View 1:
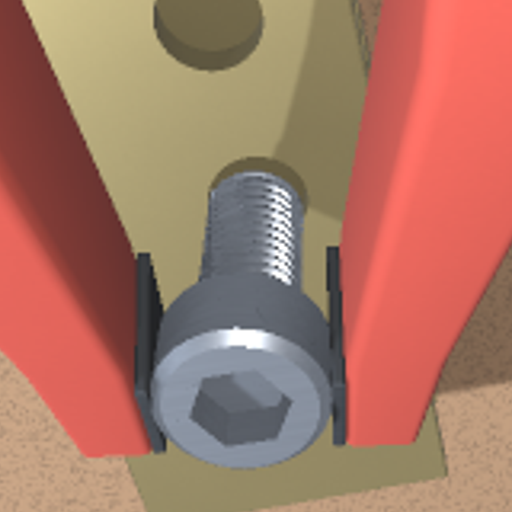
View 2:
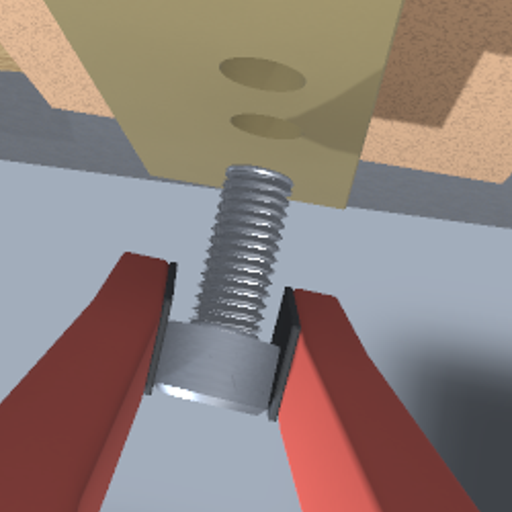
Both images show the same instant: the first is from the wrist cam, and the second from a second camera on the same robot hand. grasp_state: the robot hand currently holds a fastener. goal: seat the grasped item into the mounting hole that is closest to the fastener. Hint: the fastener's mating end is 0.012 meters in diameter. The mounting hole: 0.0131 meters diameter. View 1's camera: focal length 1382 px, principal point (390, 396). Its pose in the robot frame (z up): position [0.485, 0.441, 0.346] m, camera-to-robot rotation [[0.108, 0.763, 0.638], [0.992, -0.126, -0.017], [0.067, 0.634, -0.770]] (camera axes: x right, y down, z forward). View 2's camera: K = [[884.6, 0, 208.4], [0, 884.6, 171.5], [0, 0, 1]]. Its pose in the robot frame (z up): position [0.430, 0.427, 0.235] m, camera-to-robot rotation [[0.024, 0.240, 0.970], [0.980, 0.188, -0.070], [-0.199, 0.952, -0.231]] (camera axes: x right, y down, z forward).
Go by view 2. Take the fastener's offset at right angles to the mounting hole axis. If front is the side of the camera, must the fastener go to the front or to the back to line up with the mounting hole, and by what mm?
To the back, 5 mm.
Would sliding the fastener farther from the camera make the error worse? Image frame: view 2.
No
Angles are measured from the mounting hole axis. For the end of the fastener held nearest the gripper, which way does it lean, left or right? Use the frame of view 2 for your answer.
left
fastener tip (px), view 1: (256, 210)
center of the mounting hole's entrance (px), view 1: (258, 200)
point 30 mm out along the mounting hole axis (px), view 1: (256, 339)
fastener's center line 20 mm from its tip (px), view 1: (248, 305)
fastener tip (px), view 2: (260, 175)
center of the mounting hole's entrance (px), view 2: (266, 127)
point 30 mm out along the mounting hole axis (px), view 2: (233, 296)
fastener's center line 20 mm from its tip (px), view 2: (233, 291)
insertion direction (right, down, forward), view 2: [0.20, -0.95, 0.23]
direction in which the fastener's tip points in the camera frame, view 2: [0.23, -0.94, 0.23]
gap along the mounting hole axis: 10 mm
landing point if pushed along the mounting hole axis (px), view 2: (271, 119)
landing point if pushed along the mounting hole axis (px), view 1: (256, 169)
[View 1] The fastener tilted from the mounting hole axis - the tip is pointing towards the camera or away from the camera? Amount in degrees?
0.2 deg towards
